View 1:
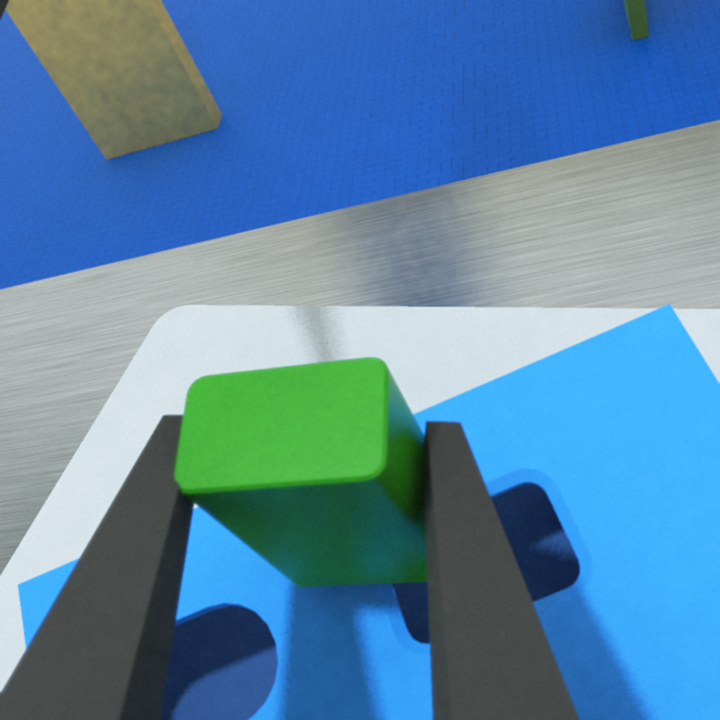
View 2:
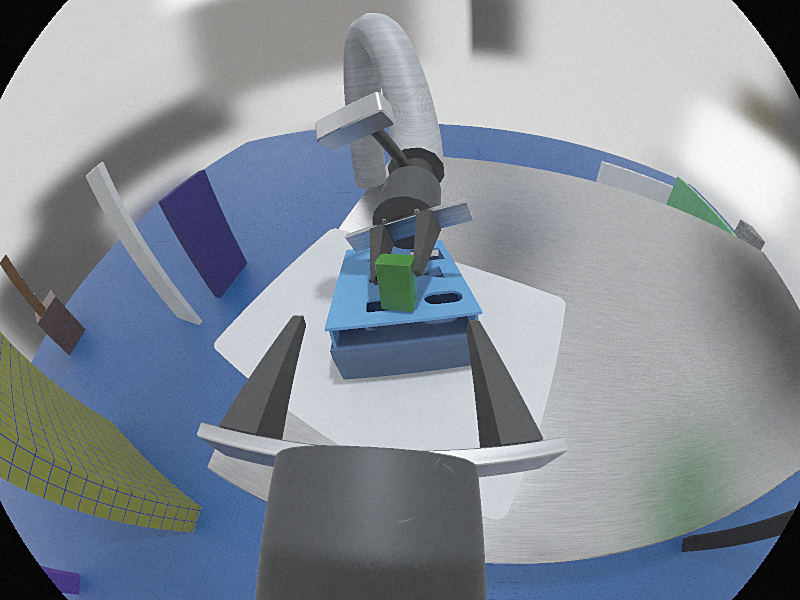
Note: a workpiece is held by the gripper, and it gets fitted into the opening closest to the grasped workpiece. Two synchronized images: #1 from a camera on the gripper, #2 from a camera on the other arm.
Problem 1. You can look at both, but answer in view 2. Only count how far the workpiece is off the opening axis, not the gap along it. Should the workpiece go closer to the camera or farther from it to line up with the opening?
Farther
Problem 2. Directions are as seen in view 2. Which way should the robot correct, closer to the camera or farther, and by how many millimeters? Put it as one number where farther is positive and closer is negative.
+10.5 mm
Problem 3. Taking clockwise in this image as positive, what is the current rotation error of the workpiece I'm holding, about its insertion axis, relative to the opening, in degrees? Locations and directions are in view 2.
+20.2°
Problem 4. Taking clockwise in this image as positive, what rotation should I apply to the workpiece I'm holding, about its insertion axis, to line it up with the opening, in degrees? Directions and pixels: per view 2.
-20.2°
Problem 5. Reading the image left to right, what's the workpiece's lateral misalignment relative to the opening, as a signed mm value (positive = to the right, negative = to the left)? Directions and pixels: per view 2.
+14.8 mm
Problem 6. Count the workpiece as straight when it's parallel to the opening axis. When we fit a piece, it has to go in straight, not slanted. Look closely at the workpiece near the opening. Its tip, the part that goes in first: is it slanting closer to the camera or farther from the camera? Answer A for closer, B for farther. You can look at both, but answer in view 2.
B
